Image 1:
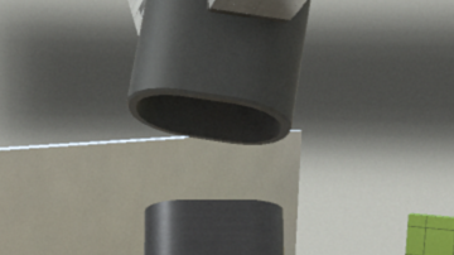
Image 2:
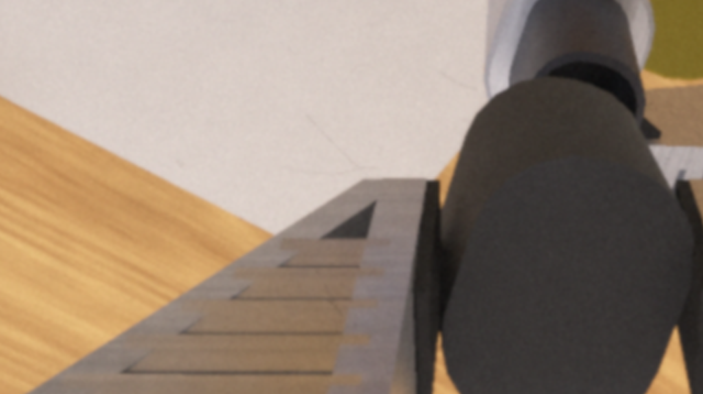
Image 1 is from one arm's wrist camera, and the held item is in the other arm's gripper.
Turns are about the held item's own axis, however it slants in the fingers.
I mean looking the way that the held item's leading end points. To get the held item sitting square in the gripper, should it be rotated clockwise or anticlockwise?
anticlockwise

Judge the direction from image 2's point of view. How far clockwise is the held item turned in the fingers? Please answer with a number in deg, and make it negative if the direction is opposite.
17

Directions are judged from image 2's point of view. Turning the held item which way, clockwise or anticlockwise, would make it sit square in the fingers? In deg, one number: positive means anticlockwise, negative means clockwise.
17

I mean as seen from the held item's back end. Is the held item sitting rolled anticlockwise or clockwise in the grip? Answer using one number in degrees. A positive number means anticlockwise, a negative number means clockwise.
-17
